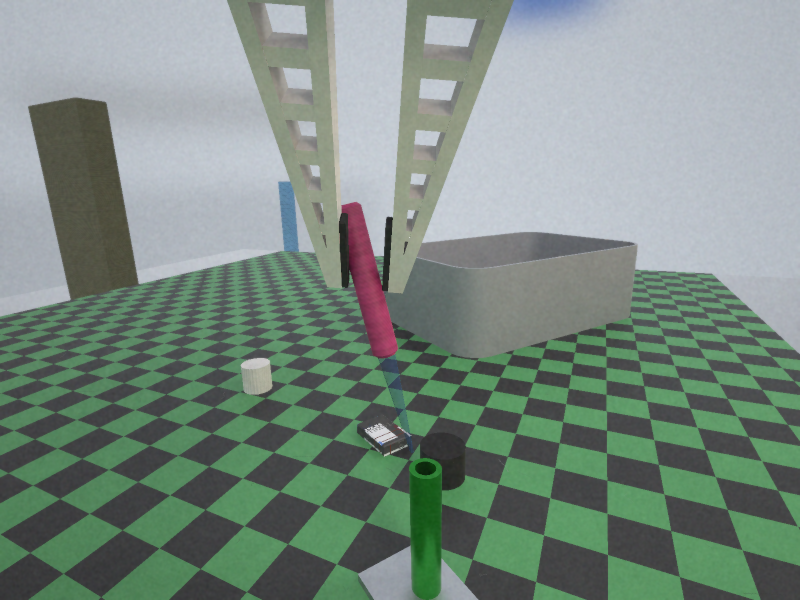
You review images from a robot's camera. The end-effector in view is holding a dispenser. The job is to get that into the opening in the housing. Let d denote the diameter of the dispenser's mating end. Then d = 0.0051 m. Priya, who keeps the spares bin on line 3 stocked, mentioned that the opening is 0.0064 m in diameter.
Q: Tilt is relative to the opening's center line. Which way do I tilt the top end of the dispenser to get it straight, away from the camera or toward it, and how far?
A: Toward the camera, 2 degrees
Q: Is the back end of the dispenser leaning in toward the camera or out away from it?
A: away
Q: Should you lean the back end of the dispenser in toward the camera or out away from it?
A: toward
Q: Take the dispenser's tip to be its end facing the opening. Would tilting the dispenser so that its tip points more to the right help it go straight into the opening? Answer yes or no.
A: no
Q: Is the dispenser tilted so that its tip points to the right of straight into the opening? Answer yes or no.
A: yes
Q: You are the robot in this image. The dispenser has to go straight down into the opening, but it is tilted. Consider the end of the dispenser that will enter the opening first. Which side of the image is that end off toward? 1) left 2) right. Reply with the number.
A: 2
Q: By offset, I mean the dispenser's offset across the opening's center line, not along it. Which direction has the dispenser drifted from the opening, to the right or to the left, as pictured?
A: It has drifted to the left.
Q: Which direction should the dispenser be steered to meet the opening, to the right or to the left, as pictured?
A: It should be steered to the right.
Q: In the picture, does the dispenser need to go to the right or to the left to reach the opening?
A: It needs to go to the right.
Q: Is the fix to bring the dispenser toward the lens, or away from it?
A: Toward the lens, 1 mm.
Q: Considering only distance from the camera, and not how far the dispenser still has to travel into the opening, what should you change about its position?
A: Move it closer to the camera
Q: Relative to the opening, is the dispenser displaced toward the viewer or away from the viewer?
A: Away from the viewer
